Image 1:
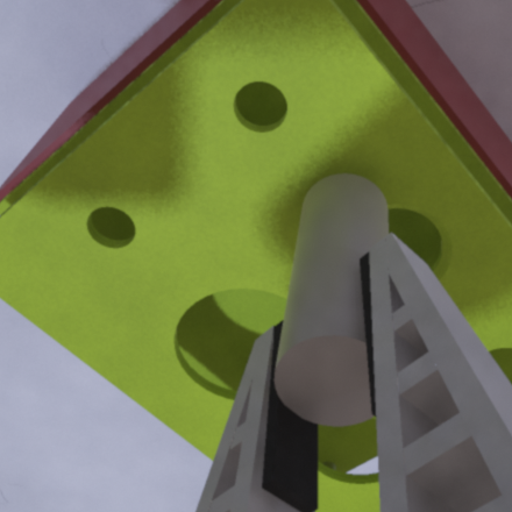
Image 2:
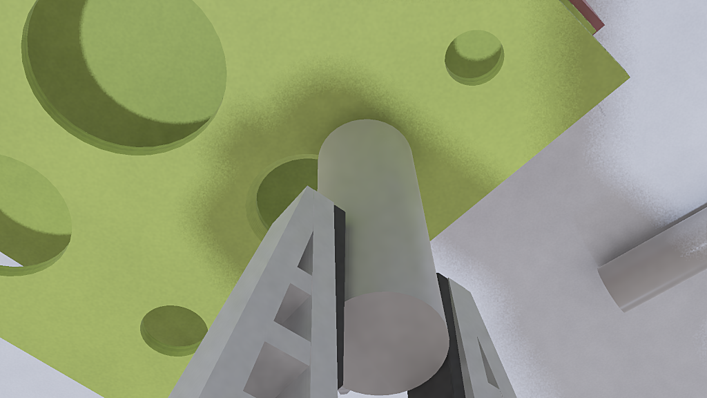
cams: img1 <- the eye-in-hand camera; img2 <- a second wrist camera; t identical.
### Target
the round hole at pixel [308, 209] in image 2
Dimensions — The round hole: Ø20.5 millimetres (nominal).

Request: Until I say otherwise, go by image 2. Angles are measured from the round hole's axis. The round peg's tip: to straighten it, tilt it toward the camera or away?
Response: Toward, by 2°.
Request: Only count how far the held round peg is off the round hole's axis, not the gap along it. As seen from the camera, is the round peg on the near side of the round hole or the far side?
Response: near
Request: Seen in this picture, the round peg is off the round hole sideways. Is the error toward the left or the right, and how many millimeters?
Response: Toward the right, 10.4 mm
